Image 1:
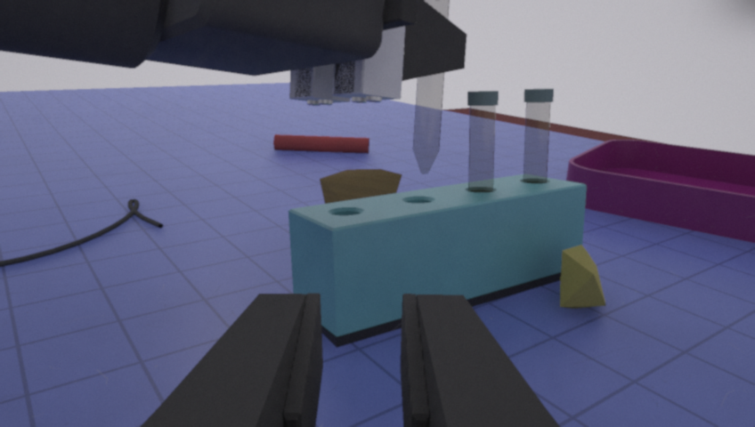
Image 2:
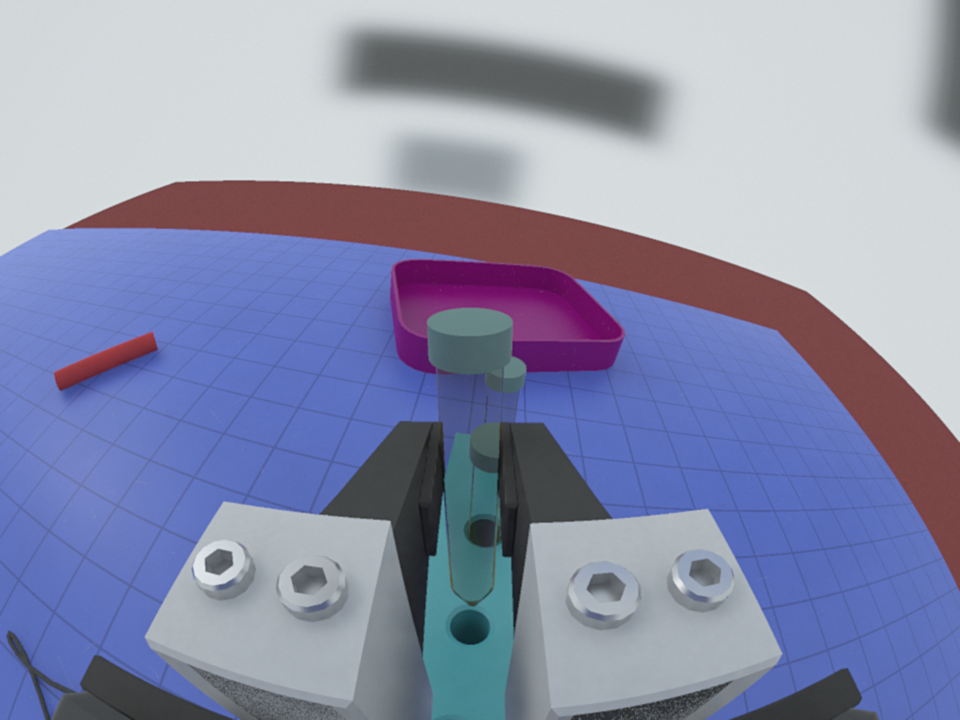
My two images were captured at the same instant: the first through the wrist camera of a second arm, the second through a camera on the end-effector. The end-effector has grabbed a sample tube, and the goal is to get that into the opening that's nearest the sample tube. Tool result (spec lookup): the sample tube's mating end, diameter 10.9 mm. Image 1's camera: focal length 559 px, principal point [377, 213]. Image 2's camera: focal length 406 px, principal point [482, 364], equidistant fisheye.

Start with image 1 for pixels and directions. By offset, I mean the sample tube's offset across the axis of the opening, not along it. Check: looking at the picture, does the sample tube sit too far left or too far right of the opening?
Too far right
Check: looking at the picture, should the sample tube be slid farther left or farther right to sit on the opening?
Farther left
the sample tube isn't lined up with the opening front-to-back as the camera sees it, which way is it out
back, away from the camera
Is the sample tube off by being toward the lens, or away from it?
Away from the lens, 2 mm.
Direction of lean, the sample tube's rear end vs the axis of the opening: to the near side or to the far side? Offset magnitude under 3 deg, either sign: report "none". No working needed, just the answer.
far side
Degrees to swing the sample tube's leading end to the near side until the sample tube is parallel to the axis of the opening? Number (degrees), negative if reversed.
-8
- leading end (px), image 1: [424, 173]
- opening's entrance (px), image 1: [418, 199]
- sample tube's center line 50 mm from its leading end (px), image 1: [432, 49]
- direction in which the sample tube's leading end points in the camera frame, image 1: [-0.06, 0.99, 0.11]
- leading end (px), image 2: [472, 602]
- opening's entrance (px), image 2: [470, 625]
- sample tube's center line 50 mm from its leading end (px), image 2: [470, 460]
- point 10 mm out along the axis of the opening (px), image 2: [471, 613]
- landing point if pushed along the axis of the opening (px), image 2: [471, 615]
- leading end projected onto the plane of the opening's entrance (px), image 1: [424, 198]
